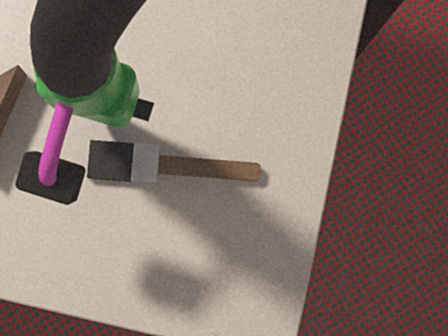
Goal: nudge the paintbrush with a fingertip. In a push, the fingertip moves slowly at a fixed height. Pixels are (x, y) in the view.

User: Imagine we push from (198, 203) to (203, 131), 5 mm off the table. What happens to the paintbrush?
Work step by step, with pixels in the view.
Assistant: In the view, it goes mostly up.
The center of mass is at (160, 164).
The push's line passes right of the center of mass.
Pushing up, right of the center of mass, turns it counterclockwise.
Answer: It slides, and turns counterclockwise by about 35° (seen from above).
